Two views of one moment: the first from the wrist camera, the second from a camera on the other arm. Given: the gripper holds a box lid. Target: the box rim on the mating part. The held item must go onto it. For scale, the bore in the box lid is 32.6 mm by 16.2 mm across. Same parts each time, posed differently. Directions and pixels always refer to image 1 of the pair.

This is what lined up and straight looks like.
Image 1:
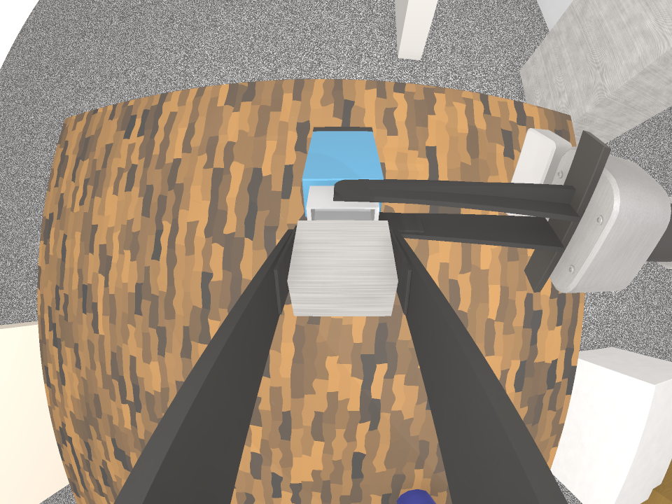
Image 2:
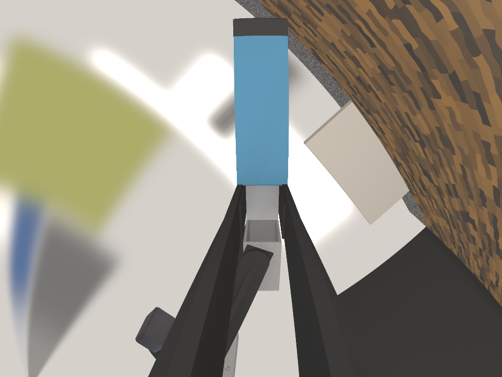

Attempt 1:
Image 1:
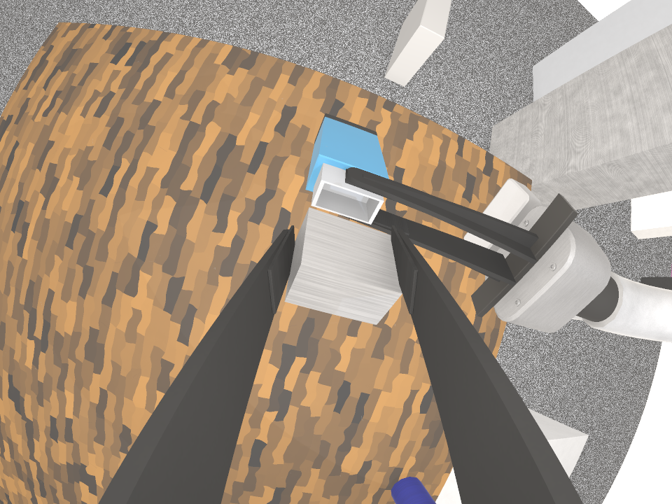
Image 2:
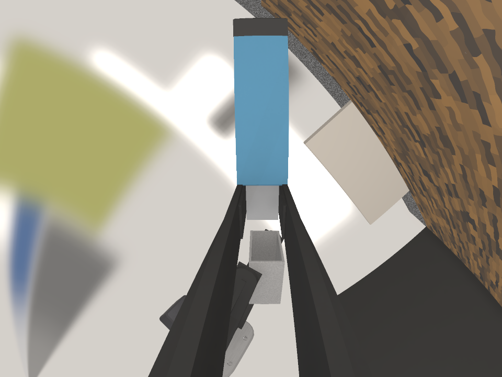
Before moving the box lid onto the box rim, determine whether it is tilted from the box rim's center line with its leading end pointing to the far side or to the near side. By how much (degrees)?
1° to the far side

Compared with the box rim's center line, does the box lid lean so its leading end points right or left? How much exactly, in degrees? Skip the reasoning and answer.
0°

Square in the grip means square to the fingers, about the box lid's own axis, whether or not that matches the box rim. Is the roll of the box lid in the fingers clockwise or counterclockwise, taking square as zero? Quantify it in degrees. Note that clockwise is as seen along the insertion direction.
23° clockwise

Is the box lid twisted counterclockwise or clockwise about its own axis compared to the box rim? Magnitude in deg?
1° clockwise

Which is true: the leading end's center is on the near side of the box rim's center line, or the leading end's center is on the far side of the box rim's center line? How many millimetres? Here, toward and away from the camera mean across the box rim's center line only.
1.1 mm to the far side

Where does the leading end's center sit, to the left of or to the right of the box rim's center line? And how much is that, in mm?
2.6 mm left

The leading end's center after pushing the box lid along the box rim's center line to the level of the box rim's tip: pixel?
(342, 205)

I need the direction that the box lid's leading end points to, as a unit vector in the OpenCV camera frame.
[0.00, -0.65, 0.76]

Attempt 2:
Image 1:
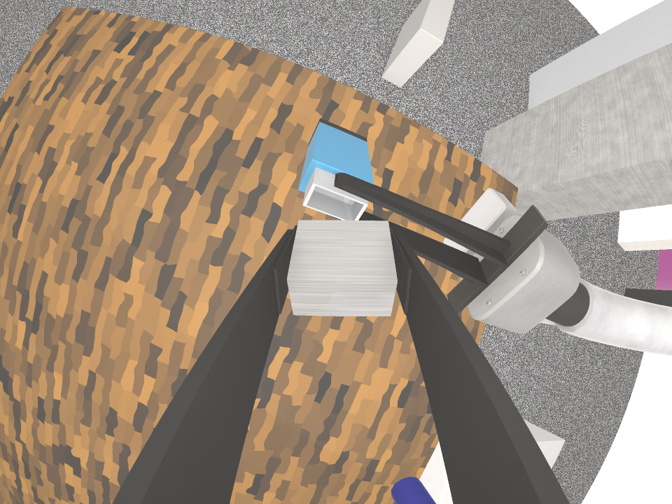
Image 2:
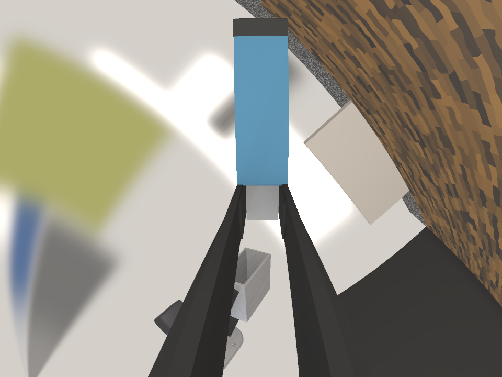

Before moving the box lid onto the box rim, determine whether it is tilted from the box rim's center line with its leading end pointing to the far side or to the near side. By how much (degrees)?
0°

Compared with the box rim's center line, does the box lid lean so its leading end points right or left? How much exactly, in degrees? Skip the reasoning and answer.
1° right

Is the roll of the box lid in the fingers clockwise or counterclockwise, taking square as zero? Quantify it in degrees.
0°

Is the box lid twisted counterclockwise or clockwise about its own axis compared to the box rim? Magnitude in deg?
25° counterclockwise

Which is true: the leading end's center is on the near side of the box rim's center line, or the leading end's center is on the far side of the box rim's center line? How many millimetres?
9.7 mm to the near side

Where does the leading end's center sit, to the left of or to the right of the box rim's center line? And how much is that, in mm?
4.1 mm right

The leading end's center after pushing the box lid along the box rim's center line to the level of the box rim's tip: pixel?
(343, 189)

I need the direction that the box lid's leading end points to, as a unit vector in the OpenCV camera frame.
[0.02, -0.67, 0.74]

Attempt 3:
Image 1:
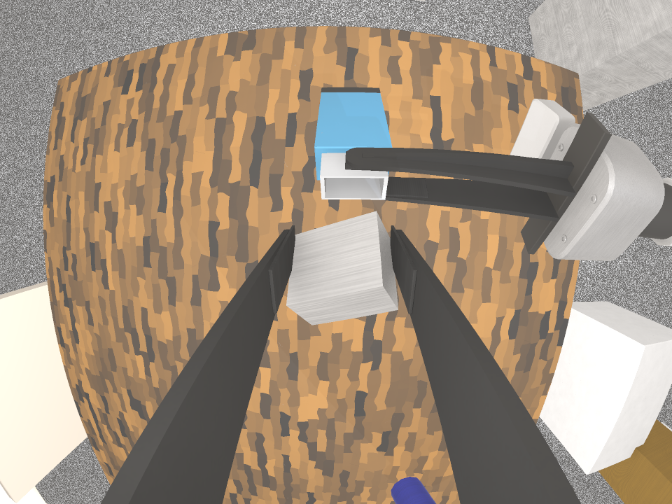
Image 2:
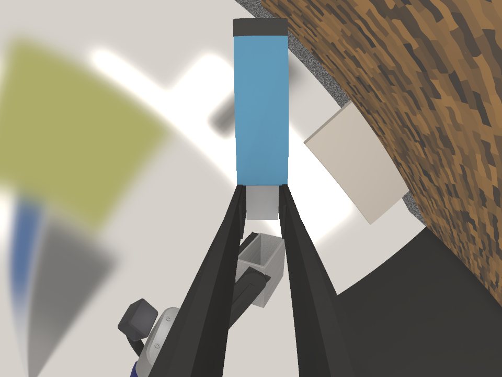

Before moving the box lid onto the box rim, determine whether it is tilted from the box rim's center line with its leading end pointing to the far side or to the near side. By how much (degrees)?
1° to the far side

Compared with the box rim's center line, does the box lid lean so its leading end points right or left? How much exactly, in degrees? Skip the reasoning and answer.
0°

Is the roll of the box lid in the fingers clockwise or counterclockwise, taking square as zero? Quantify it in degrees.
24° counterclockwise

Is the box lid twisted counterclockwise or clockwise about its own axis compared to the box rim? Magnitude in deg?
24° counterclockwise

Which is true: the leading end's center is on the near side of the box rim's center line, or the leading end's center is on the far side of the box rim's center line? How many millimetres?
0.2 mm to the near side

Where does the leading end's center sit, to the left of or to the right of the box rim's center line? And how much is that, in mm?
5.1 mm left

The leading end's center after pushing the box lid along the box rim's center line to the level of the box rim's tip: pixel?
(343, 188)

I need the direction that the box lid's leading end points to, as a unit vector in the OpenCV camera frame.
[0.01, -0.81, 0.59]

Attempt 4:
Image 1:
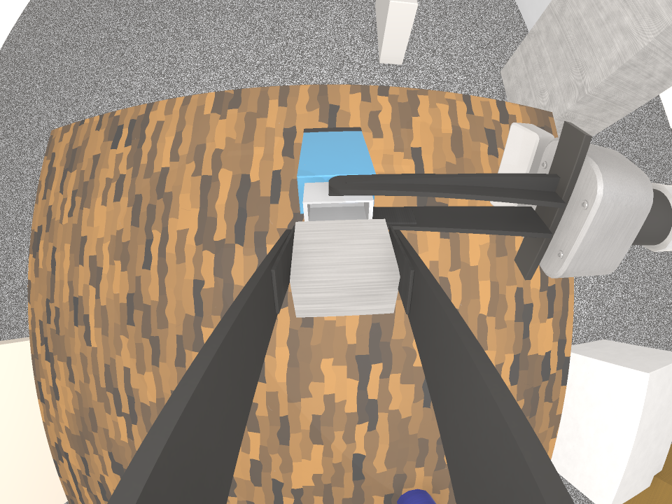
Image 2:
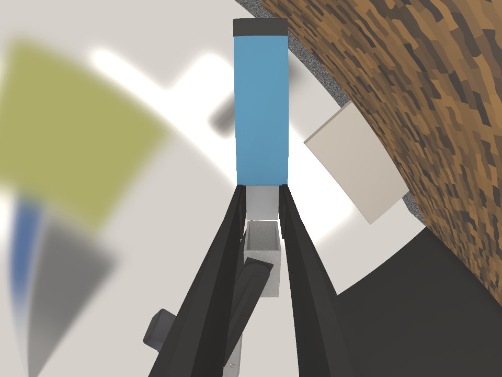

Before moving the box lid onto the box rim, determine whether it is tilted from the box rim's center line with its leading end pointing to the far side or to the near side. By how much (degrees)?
0°

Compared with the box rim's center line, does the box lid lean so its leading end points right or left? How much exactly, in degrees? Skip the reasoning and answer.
0°

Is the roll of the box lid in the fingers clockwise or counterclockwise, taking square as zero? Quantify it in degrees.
0°

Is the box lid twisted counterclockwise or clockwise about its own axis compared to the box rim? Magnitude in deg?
0°

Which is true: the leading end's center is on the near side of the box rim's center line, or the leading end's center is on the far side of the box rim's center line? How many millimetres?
0.1 mm to the far side

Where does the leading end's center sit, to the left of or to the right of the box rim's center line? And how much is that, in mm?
0.1 mm right

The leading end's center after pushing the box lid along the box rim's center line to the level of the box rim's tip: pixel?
(338, 215)

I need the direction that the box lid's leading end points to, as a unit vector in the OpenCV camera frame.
[-0.05, -0.66, 0.75]
